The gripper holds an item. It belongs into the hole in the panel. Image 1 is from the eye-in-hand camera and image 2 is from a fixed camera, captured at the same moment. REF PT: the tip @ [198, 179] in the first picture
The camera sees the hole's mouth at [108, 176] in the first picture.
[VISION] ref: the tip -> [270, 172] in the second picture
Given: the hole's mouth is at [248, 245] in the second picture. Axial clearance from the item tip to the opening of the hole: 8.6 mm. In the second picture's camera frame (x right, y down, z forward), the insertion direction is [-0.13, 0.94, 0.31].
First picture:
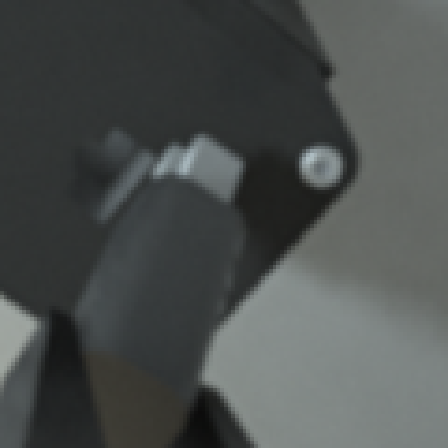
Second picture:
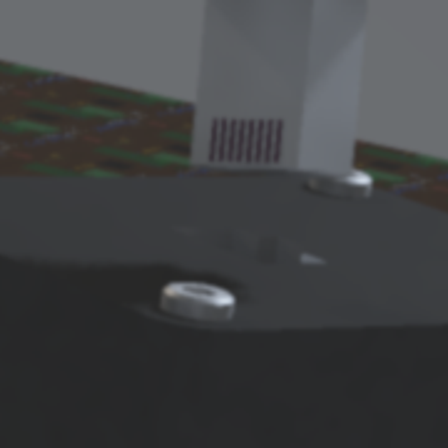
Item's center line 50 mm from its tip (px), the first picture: [115, 396]
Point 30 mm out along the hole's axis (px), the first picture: [107, 263]
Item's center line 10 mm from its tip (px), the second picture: [281, 49]
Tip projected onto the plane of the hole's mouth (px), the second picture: [252, 275]
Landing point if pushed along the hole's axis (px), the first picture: [195, 157]

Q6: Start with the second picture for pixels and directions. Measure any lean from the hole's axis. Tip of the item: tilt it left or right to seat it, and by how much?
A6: Left by 4.3°

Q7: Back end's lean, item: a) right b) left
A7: b

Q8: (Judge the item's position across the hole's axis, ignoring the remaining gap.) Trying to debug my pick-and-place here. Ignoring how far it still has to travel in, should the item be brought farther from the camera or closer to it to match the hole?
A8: Farther

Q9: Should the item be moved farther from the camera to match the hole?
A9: Yes

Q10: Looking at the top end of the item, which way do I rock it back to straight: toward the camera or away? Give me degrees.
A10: Toward the camera, 13.9°

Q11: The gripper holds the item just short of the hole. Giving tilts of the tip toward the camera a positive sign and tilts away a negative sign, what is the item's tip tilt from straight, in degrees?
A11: +13.9°

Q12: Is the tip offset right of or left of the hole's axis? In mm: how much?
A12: Right, 0.8 mm

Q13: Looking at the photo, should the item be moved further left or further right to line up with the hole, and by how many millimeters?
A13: Further left, 0.8 mm
